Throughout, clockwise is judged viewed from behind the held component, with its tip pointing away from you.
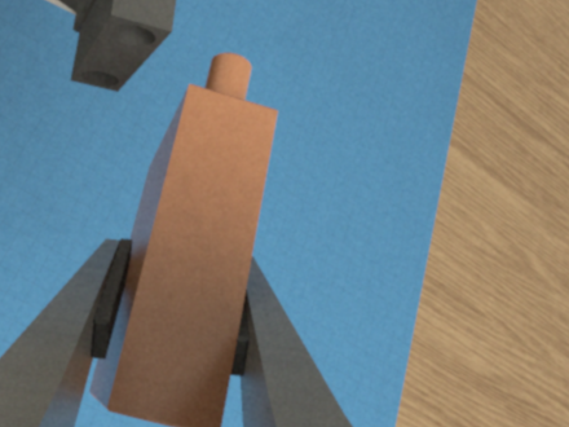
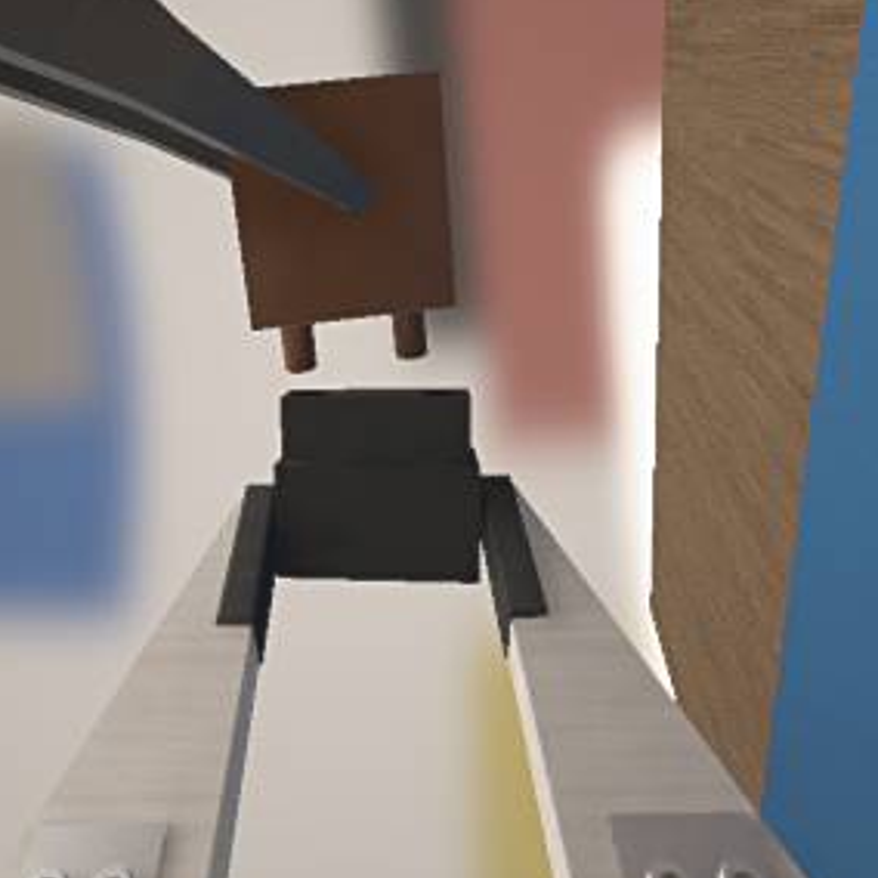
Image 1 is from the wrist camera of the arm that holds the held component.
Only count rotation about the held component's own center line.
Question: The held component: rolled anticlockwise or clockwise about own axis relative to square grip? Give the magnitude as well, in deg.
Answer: Clockwise, 9.4 degrees
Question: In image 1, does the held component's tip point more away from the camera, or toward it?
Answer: Away
